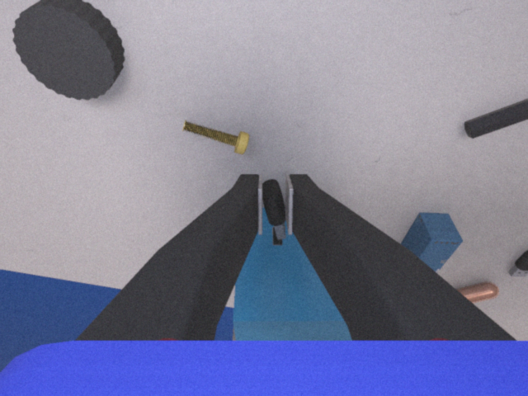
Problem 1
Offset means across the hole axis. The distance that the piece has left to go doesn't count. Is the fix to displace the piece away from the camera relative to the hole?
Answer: No
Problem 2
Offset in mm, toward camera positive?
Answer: -1 mm
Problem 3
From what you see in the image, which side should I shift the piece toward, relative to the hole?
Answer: The left
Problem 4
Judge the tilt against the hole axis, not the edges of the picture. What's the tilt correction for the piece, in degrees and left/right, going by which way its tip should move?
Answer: 13° left
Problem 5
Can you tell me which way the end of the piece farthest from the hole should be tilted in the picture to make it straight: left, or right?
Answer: Right
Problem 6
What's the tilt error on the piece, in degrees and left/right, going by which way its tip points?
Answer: 13° right
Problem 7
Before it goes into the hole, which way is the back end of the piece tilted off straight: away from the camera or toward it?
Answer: The back end is tilted 3° away from the camera.
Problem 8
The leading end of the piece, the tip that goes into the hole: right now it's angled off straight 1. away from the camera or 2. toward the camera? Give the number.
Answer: 2
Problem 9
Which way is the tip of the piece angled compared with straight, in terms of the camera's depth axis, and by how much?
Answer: Toward the camera, 3°
